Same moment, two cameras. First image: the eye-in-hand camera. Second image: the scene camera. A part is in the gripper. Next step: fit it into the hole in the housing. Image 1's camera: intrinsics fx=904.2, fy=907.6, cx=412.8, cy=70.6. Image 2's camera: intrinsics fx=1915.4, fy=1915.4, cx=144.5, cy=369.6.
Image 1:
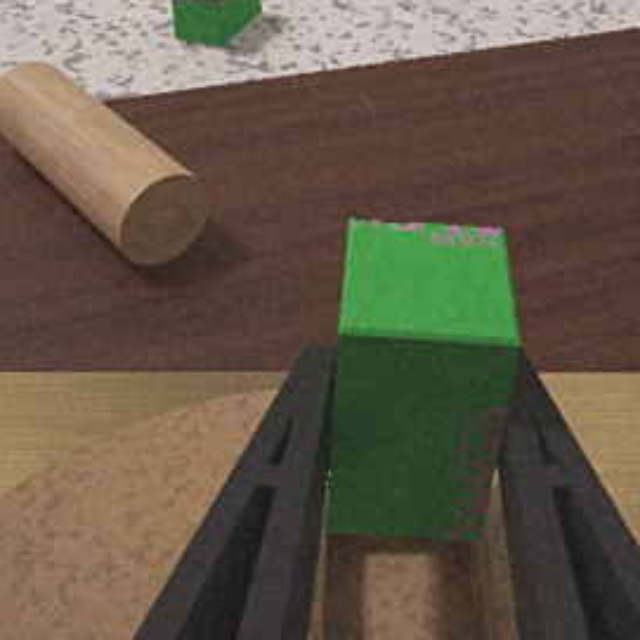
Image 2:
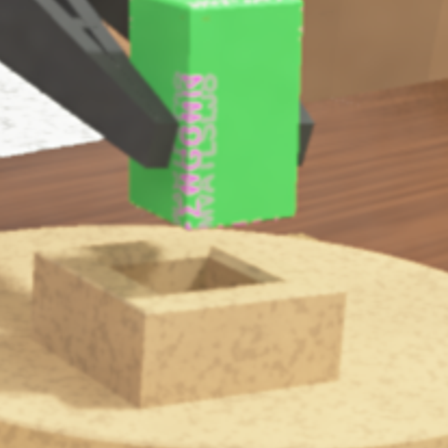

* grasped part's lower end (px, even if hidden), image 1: (403, 471)
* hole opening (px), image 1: (402, 563)
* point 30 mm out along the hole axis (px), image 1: (412, 400)
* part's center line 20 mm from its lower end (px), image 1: (417, 360)
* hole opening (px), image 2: (187, 269)
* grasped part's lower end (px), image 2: (210, 211)
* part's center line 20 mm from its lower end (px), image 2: (213, 83)
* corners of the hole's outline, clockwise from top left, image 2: (101, 258), (208, 247), (275, 280), (165, 292)
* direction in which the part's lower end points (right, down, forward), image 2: [-0.01, 0.94, 0.33]
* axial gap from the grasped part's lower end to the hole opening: 11 mm
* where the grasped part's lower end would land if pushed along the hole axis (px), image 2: (206, 277)
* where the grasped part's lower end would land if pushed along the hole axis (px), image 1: (400, 525)
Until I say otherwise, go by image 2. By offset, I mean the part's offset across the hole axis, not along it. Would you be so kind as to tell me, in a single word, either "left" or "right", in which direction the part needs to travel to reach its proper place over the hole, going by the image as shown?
left
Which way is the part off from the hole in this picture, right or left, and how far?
Right, 3 mm
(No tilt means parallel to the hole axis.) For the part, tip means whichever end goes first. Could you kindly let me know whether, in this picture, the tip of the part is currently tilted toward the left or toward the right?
The tip is tilted toward the right.
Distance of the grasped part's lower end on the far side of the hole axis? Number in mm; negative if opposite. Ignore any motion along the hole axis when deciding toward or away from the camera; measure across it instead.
-5
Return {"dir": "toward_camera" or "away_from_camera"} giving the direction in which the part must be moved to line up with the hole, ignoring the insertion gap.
{"dir": "away_from_camera"}
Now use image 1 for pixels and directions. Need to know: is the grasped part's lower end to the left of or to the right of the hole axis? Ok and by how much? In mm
1 mm left
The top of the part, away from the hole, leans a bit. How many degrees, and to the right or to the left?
3° to the right
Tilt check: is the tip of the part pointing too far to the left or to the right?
left
